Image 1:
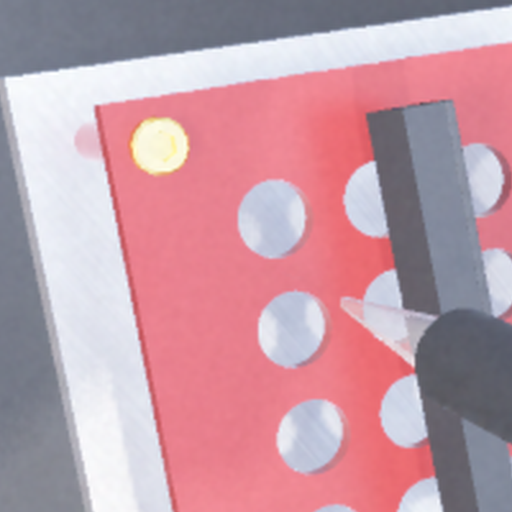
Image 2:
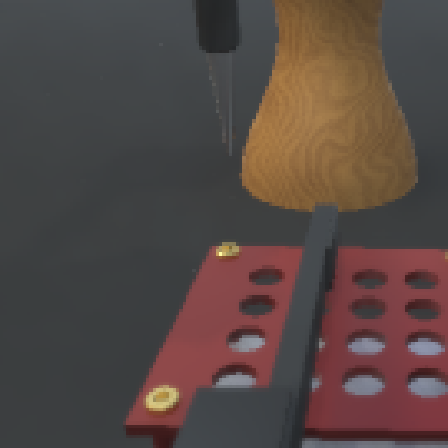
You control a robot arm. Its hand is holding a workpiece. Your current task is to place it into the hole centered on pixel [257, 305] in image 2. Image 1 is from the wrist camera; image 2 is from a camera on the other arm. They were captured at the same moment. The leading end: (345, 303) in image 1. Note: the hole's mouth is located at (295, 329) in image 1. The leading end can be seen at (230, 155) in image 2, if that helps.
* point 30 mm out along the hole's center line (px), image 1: (396, 359)
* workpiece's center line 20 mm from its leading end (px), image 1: (428, 342)
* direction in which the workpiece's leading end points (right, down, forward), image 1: [-0.53, -0.22, 0.82]
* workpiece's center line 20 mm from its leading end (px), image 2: (222, 75)
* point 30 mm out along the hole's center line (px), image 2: (252, 190)
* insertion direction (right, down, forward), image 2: [-0.02, 0.95, 0.32]
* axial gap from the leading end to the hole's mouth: 35.2 mm
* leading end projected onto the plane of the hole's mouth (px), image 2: (236, 287)
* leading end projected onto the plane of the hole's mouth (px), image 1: (230, 275)
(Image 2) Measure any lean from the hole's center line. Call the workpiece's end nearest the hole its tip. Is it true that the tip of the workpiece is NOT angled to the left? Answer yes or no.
yes
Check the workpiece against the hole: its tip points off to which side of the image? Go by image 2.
Right
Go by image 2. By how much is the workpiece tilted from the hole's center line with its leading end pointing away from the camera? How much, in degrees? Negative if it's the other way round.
5
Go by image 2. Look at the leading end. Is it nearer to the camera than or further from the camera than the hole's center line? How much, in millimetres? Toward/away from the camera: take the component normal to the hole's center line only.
9.1 mm further
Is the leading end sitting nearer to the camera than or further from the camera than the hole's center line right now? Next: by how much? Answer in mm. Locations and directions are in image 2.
9.1 mm further
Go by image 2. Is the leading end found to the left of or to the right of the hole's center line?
left
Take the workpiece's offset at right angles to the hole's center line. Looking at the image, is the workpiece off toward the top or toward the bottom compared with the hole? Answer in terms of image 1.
It's off toward the top of the image.
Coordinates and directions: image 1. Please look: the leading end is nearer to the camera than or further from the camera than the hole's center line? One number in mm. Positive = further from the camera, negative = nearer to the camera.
-9.3
